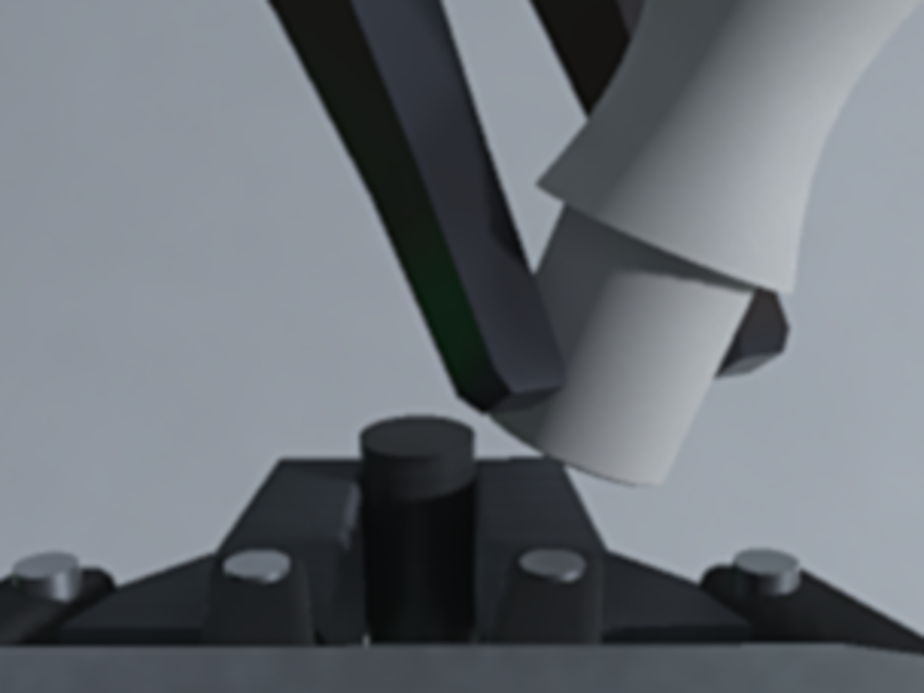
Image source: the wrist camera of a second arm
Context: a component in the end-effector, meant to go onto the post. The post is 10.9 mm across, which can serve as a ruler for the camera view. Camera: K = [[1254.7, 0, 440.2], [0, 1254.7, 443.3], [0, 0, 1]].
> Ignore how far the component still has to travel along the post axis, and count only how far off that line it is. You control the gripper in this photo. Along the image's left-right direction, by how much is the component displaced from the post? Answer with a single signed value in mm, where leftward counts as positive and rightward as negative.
-13.1 mm
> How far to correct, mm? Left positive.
13.1 mm
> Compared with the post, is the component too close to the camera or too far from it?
Too close
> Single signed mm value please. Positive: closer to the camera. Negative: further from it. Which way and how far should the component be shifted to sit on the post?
-16.5
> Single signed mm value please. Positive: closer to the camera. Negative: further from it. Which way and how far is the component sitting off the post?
16.5
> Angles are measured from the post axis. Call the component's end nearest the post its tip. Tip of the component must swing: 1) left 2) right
2
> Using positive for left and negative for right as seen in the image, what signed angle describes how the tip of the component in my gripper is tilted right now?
22°
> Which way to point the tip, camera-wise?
Away from the camera.
